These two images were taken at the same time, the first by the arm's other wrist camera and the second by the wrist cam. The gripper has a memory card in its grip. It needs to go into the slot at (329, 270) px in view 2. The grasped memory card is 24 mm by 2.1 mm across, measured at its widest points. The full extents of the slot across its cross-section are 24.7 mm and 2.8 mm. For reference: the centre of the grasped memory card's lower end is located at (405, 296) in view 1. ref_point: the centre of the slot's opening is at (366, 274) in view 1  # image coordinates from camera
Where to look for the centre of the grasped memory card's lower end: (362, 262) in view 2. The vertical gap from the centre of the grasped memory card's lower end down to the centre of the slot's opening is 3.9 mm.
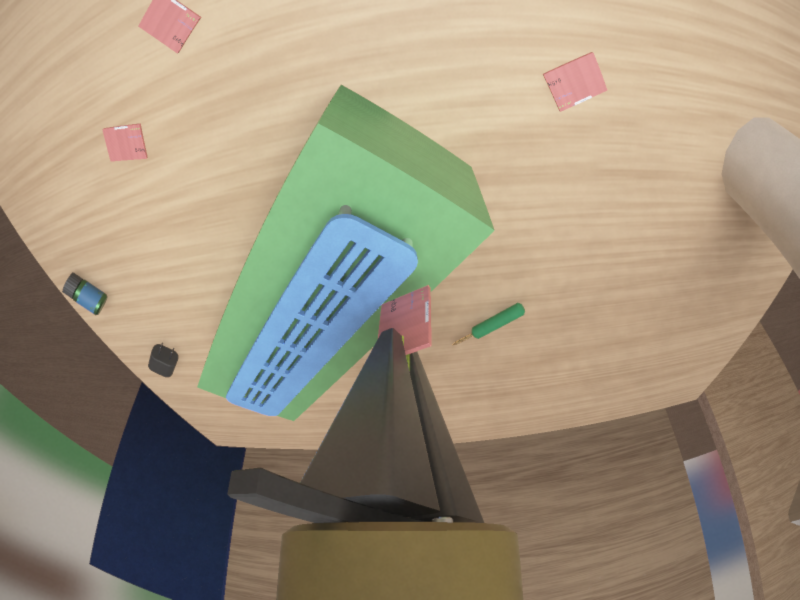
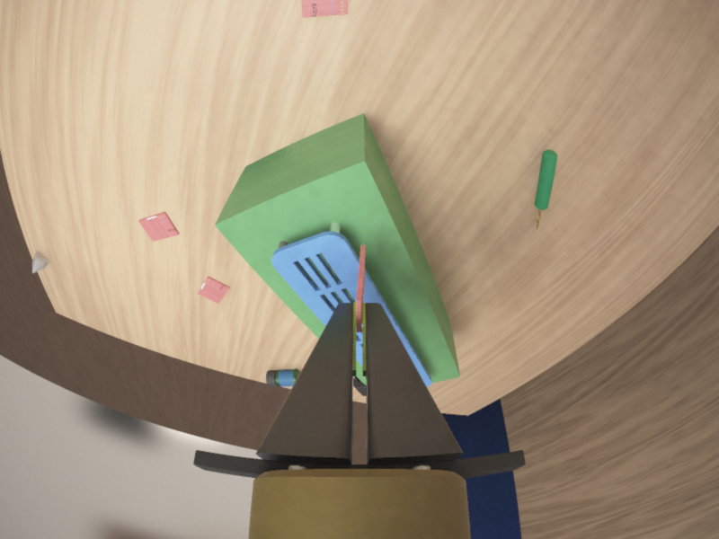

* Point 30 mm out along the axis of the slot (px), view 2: (325, 317)
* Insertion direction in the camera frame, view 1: [-0.01, -0.72, 0.69]
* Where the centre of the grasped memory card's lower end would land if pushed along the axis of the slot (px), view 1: (405, 290)
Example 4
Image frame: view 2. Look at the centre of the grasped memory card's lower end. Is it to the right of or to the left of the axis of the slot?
Right
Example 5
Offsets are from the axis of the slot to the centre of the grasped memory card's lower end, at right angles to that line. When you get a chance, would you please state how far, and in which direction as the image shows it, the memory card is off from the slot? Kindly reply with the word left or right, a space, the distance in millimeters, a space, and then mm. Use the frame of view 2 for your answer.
right 16.2 mm
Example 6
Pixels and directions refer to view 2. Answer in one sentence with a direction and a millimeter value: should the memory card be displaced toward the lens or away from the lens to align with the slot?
It should be displaced 10.4 mm away from the lens.
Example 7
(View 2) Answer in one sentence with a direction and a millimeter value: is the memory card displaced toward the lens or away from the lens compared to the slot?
It is displaced 10.4 mm toward the lens.
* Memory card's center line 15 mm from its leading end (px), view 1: (404, 321)
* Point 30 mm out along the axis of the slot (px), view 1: (361, 328)
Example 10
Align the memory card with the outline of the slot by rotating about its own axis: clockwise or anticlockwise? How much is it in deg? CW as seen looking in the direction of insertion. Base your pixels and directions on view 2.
23° anticlockwise
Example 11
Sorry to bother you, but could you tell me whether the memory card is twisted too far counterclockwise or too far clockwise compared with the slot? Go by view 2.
Clockwise
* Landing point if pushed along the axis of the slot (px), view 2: (362, 257)
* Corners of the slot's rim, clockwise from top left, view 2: (315, 255), (321, 253), (342, 284), (338, 285)
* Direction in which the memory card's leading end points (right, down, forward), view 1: [0.05, -0.70, 0.71]
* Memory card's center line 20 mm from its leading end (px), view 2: (360, 295)
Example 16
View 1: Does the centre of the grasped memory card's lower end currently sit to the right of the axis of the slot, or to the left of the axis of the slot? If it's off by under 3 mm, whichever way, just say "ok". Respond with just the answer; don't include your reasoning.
Right
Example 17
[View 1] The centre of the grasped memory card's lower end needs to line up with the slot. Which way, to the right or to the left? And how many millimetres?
17.3 mm left
